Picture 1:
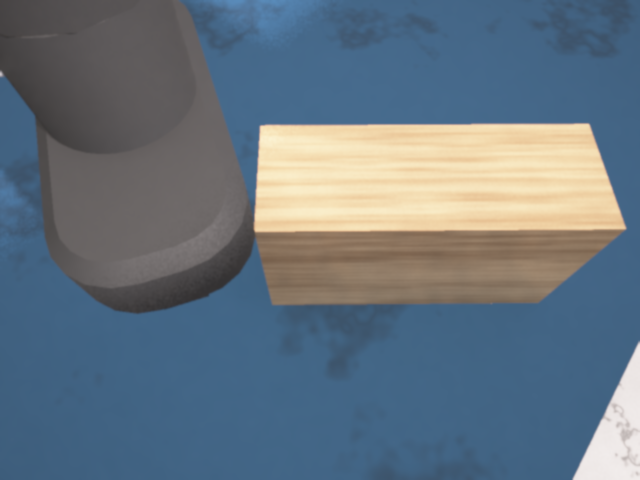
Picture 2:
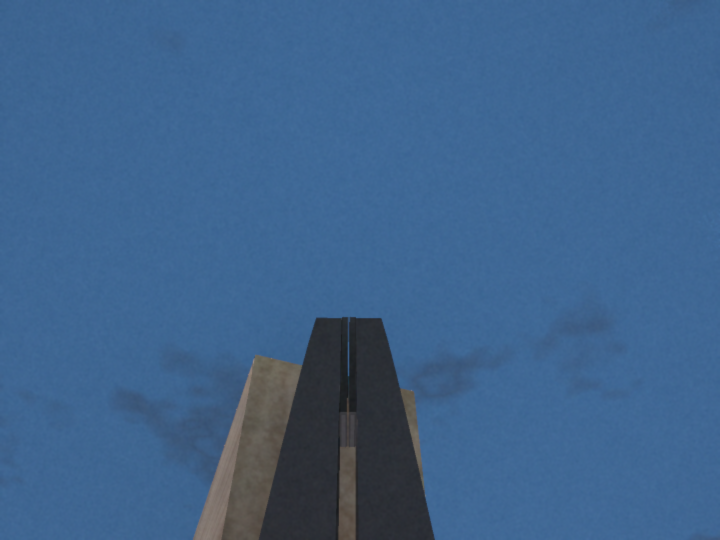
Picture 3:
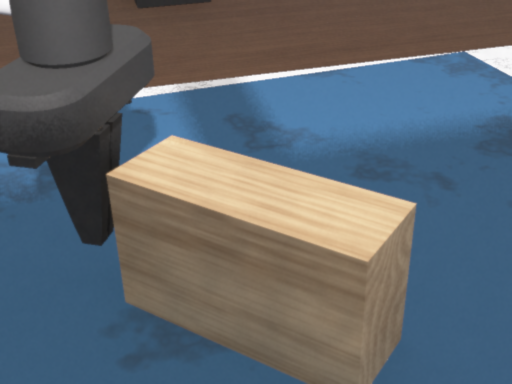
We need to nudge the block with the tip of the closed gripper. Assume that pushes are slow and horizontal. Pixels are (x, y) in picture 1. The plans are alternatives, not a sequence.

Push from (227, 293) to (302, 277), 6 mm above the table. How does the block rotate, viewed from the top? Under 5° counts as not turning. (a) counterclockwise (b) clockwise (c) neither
c

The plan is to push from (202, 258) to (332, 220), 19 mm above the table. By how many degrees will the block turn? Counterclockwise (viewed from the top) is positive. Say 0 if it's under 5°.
-8

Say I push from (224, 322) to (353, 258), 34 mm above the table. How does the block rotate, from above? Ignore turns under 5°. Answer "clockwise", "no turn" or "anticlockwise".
clockwise

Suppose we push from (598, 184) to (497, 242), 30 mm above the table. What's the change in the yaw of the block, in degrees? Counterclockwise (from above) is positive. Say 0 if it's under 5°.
-7

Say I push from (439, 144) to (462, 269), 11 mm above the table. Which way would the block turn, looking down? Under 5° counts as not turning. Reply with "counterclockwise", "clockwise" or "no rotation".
clockwise
